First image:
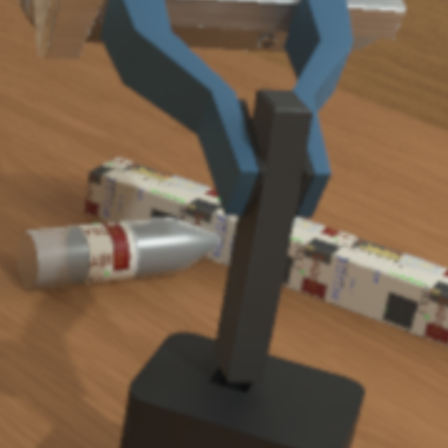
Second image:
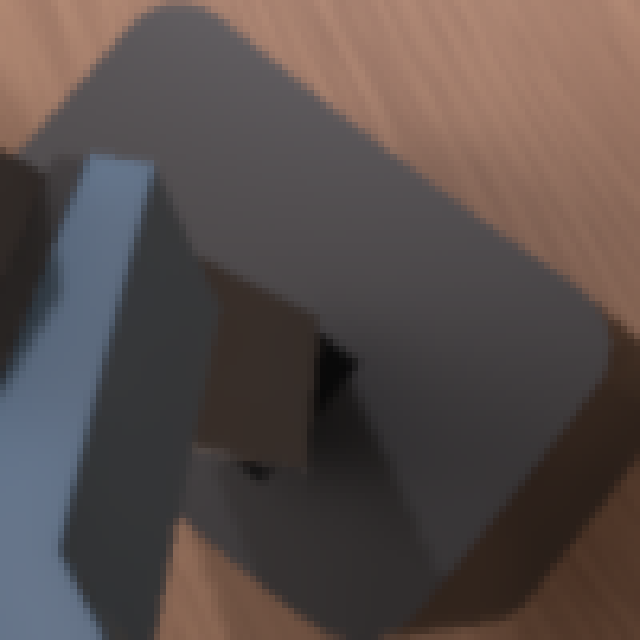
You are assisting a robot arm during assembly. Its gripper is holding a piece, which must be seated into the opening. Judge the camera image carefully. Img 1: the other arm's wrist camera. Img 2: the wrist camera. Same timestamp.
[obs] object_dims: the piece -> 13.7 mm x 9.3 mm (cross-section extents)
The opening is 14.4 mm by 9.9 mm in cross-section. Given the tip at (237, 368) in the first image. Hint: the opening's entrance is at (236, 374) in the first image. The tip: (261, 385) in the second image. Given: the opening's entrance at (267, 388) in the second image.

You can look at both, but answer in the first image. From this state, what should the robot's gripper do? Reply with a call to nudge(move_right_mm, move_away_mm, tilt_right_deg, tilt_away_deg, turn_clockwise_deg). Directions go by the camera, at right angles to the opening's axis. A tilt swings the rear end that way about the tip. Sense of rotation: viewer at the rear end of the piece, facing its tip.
nudge(0.0, 0.1, 0, 0, 33)
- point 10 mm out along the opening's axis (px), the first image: (243, 339)
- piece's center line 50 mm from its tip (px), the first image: (271, 182)
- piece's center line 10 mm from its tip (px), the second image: (221, 372)
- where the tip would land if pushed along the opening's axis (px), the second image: (267, 387)
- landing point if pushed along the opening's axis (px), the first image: (236, 374)

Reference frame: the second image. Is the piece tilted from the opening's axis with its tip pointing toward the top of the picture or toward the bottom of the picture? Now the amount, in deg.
0 deg
